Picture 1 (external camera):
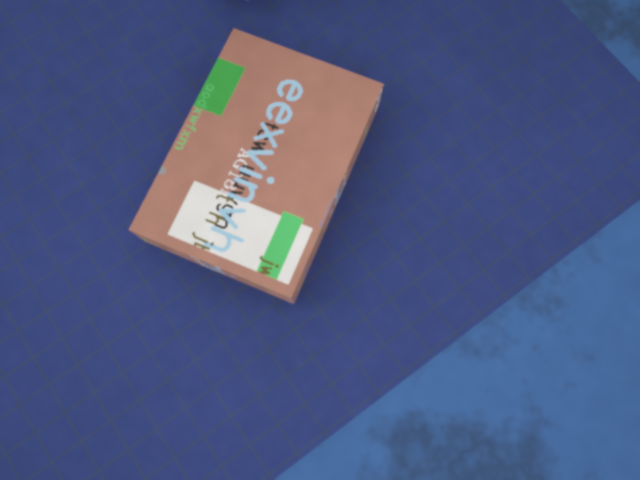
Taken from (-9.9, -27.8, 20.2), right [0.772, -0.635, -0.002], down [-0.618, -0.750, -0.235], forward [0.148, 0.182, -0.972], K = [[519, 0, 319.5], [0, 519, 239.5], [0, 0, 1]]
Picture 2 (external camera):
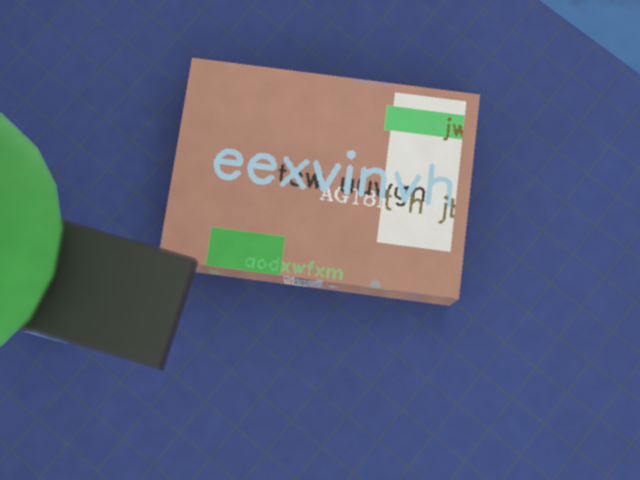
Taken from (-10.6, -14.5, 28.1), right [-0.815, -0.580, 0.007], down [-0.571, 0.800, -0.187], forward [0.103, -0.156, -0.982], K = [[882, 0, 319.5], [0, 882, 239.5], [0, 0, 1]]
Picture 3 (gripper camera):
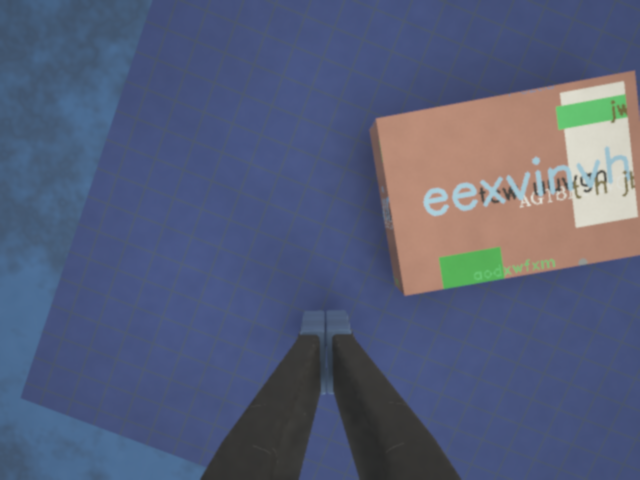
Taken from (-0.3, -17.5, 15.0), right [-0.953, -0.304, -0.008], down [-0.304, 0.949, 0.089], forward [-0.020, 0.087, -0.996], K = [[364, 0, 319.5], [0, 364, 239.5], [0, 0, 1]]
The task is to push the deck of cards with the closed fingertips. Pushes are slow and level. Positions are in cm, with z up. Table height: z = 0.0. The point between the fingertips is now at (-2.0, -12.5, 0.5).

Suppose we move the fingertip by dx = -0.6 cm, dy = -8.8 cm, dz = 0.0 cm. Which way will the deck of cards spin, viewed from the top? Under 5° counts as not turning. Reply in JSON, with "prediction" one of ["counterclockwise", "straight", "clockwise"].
{"prediction": "clockwise"}
